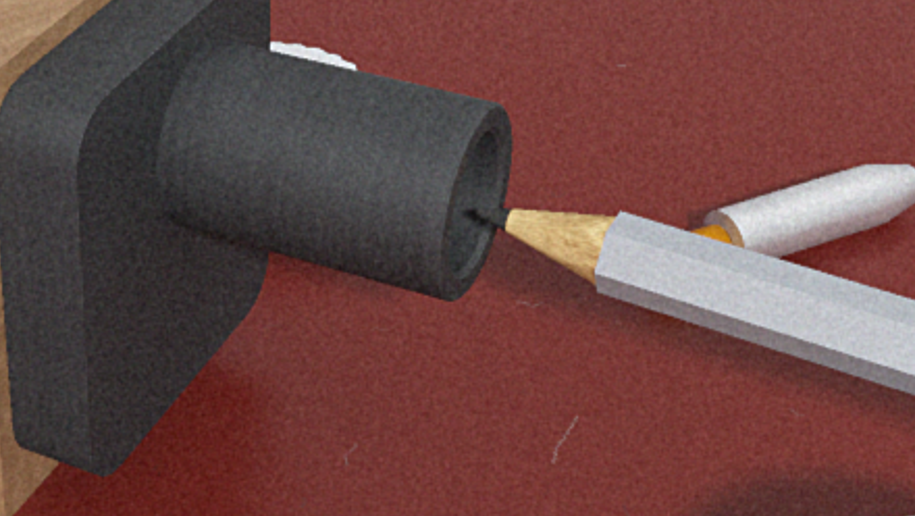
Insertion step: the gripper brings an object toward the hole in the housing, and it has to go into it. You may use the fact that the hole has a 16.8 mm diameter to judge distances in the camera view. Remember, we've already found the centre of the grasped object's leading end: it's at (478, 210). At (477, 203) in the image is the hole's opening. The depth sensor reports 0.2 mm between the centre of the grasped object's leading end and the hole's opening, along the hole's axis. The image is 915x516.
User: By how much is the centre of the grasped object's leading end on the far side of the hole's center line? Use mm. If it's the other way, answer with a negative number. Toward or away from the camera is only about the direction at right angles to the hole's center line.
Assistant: +1

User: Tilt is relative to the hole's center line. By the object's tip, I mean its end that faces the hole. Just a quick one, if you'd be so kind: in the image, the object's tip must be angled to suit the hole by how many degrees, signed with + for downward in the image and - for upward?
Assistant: +3°

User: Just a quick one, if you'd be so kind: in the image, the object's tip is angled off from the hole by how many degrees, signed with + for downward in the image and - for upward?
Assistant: -3°
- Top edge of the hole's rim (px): (495, 133)
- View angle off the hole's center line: 74°
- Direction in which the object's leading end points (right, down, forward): [-0.85, -0.26, 0.47]
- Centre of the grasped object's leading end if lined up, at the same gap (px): (479, 203)
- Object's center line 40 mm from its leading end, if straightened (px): (835, 303)
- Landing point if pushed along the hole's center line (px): (477, 210)
